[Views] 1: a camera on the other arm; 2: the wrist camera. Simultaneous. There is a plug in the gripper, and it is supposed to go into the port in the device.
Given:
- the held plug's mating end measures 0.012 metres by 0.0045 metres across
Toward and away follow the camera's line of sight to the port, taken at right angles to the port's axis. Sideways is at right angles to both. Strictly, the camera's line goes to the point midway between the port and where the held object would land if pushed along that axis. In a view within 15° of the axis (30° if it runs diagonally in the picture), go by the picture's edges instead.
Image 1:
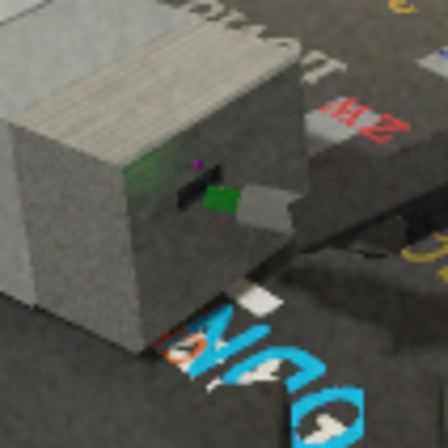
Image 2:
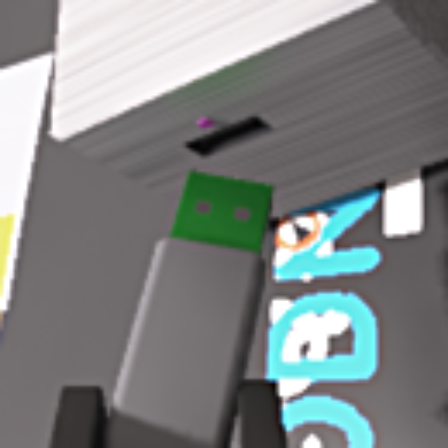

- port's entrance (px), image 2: (228, 137)
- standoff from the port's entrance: 7.6 mm
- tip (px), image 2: (231, 185)
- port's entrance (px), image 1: (200, 187)
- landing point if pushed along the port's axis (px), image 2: (229, 137)
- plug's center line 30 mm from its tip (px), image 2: (181, 384)
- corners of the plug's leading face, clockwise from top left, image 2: (188, 169), (274, 183), (273, 202), (190, 187)
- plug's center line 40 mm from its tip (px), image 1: (361, 230)
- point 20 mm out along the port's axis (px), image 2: (236, 268)
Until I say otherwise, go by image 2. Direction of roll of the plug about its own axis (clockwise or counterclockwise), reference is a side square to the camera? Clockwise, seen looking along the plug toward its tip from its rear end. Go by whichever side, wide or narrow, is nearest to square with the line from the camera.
counterclockwise
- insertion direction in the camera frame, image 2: [-0.09, -0.86, 0.50]
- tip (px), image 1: (228, 200)
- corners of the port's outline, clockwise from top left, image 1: (176, 191), (221, 162), (223, 184), (179, 213)
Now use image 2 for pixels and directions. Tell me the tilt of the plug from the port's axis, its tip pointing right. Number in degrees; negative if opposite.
+15
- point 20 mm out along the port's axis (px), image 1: (276, 218)
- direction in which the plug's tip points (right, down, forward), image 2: [0.16, -0.77, 0.62]
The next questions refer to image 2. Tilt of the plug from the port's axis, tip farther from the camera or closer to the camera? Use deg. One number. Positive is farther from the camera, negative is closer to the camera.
+8
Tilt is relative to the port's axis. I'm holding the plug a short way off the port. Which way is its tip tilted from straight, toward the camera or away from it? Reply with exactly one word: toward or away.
away
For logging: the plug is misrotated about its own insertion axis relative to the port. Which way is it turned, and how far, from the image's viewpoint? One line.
clockwise 34 degrees
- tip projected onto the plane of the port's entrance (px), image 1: (200, 188)
